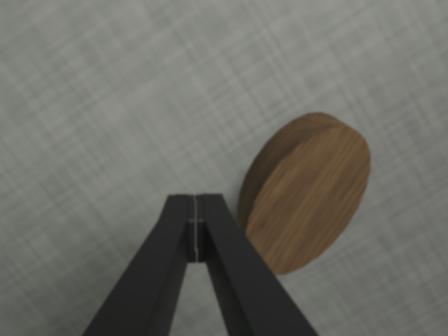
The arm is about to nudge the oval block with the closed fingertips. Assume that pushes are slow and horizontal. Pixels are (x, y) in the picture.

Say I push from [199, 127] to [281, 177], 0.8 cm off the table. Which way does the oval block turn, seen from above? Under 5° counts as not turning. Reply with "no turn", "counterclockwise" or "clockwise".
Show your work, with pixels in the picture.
In the picture, it goes mostly right.
The center of mass is at [297, 189]. Projected to the push's height, it's at [293, 184].
The push's line passes through the center of mass.
Pushing right, through the center of mass, slides it with almost no turn.
Answer: no turn
